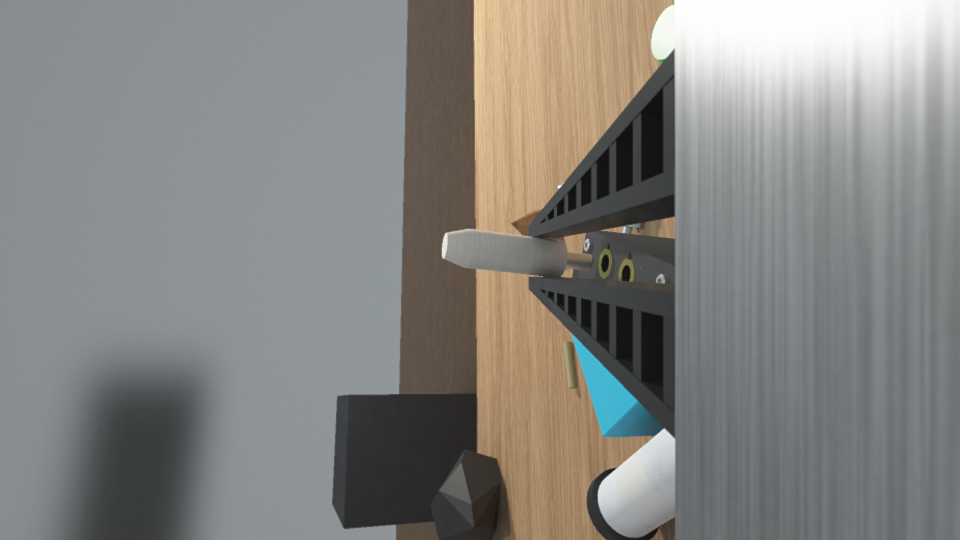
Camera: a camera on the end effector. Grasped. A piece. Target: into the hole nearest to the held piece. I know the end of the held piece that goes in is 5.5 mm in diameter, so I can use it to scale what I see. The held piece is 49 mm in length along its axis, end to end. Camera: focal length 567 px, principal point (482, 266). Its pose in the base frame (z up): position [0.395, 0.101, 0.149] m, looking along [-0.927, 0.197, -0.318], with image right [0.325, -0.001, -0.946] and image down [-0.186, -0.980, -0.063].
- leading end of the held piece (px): (591, 262)
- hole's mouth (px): (605, 263)
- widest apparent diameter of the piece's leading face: 12 px
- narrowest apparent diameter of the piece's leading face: 5 px
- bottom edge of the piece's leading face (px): (590, 268)
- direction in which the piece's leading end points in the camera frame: [0.96, 0.11, 0.25]
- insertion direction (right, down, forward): [0.97, 0.09, 0.22]
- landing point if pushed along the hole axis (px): (609, 264)

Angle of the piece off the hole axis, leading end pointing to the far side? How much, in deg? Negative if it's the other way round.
+2

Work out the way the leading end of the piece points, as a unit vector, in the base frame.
[0.06, -0.05, -1.00]

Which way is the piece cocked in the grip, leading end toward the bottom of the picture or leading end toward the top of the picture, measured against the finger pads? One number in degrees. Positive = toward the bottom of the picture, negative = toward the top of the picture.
+6

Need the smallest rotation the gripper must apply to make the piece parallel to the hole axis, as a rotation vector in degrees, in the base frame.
[1, -2, 0]

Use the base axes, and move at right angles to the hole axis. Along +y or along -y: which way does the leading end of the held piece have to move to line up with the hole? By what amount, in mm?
1.1 mm +y

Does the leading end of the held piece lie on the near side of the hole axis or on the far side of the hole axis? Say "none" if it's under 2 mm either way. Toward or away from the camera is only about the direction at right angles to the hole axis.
near side

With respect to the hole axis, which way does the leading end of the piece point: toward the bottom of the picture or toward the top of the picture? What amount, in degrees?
1 degree down
